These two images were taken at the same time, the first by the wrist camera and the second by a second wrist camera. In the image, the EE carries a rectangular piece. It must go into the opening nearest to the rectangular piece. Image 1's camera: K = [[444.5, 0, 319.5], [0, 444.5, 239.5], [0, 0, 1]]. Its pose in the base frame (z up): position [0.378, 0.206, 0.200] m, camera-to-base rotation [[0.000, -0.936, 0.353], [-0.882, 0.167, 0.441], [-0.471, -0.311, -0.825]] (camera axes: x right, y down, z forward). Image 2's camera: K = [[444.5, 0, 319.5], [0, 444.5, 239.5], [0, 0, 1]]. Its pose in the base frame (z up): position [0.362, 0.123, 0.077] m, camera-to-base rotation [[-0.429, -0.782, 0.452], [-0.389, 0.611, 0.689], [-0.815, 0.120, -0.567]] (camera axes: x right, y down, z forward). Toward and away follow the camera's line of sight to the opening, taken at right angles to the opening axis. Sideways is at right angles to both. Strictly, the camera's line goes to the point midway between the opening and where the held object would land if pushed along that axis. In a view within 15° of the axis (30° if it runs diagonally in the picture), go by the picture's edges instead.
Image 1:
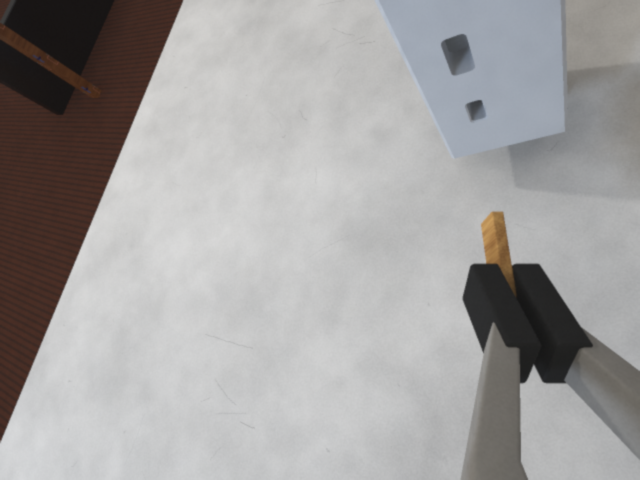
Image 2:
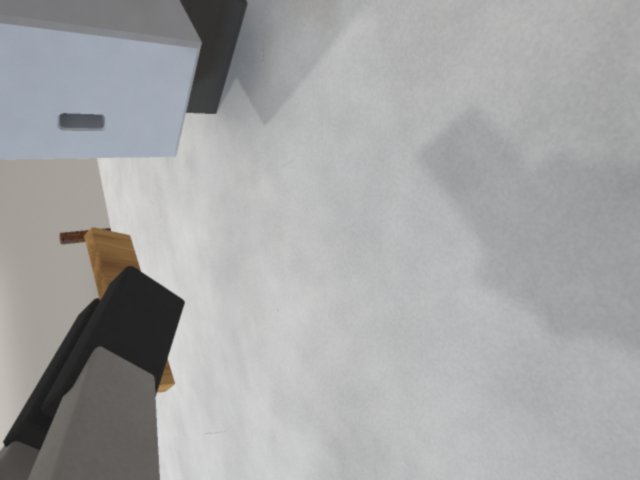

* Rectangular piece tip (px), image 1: [491, 218]
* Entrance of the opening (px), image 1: [476, 111]
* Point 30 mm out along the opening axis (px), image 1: [487, 185]
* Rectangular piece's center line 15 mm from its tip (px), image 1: [498, 262]
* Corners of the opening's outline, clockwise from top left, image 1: [465, 104], [481, 100], [487, 118], [472, 122]
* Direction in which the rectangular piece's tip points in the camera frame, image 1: [0.00, -0.94, 0.35]
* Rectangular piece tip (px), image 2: [108, 235]
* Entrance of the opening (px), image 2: [83, 122]
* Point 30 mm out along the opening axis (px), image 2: [104, 197]
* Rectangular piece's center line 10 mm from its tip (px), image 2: [117, 268]
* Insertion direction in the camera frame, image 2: [-0.43, -0.78, 0.45]
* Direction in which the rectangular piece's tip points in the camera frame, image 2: [-0.43, -0.78, 0.45]
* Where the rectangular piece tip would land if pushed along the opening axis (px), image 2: [76, 122]
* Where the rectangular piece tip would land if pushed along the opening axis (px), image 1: [475, 109]
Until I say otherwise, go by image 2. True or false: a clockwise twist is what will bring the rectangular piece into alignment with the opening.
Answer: False
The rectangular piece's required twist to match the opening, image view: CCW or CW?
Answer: CCW
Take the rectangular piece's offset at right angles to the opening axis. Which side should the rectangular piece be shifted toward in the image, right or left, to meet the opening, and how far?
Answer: Right, 2 mm
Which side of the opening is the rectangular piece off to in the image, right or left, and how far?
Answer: Left, 2 mm
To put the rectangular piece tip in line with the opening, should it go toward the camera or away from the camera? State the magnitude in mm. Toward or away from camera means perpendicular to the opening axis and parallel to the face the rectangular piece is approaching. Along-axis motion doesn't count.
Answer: 0 mm
